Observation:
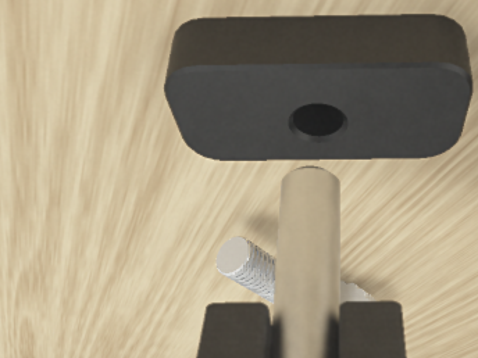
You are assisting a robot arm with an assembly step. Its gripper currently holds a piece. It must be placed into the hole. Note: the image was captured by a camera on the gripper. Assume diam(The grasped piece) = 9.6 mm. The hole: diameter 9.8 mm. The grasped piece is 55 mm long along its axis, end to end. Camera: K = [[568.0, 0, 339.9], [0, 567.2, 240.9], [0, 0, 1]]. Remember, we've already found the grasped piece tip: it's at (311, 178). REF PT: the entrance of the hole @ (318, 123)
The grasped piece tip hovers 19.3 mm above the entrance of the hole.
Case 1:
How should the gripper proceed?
Move the piece 1.0 mm right and 9.5 mm to the far side. Then slide it straight in.

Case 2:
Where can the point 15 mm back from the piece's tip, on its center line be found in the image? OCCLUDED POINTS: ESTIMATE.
(308, 261)

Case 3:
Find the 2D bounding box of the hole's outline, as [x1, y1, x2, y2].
[292, 106, 343, 139]

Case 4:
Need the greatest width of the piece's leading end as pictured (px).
43 px

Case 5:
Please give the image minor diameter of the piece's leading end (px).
24 px

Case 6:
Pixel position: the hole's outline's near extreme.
(318, 106)

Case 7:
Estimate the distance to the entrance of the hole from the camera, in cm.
11.2 cm

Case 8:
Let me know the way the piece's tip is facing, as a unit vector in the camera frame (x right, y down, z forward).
[0.00, -0.88, 0.47]

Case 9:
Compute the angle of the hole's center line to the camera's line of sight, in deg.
50°

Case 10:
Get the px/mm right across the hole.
5.2

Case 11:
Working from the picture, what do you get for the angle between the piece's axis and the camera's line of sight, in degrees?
56°

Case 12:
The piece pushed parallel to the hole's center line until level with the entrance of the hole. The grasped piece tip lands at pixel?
(313, 88)

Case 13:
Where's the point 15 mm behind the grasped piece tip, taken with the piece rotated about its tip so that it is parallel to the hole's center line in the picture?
(309, 261)
